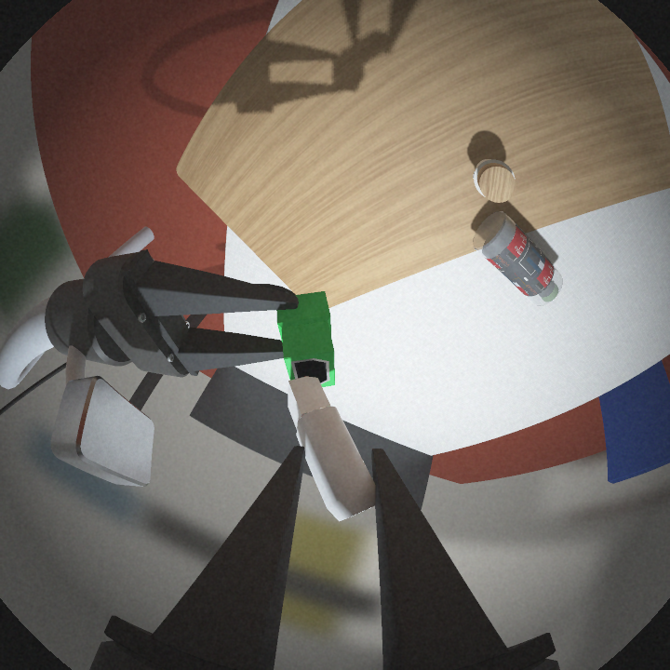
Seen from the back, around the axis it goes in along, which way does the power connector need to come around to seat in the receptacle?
Counterclockwise
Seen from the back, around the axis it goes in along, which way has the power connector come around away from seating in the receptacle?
Clockwise
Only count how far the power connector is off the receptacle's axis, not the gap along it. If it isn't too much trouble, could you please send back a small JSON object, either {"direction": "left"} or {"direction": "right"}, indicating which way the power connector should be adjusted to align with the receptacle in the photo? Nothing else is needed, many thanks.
{"direction": "right"}
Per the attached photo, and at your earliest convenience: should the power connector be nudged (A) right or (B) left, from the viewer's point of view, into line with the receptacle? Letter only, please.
A
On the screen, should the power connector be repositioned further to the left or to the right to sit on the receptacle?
It should be repositioned further to the right.
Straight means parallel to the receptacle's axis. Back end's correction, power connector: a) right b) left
b
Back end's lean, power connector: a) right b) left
a
